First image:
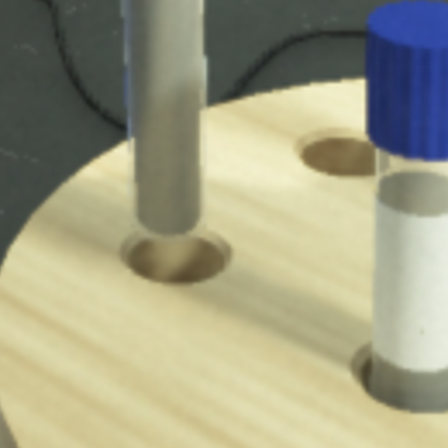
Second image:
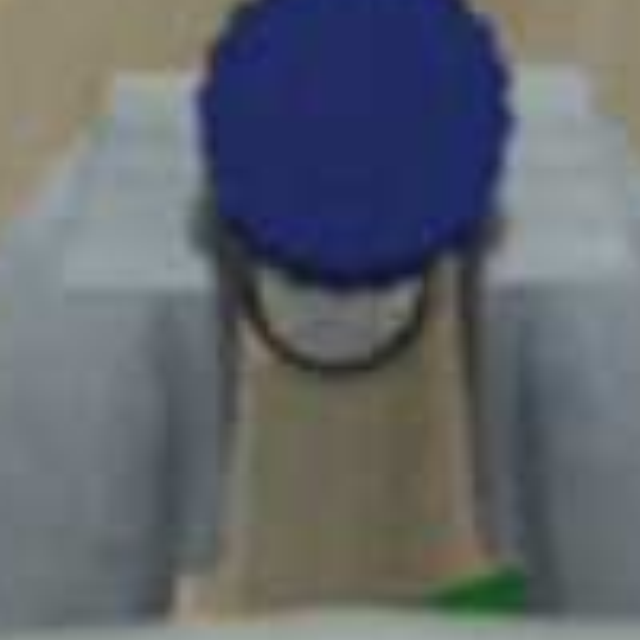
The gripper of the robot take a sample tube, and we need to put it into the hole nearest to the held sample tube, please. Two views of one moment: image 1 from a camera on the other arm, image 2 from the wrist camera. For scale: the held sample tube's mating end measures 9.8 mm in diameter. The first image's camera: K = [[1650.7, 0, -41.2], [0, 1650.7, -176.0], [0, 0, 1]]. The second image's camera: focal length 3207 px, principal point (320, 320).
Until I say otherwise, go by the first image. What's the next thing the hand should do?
It's lined up and straight, so push it straight in.
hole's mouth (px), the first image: (175, 252)
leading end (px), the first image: (169, 225)
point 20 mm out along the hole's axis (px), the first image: (172, 112)
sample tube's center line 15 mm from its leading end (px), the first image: (166, 120)
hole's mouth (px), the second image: (335, 275)
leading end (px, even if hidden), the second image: (336, 284)
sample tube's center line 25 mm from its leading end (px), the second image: (341, 244)
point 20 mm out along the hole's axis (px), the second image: (335, 243)
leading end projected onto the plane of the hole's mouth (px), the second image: (336, 289)
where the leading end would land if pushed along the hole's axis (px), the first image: (169, 250)

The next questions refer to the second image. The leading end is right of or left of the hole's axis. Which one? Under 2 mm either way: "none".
none
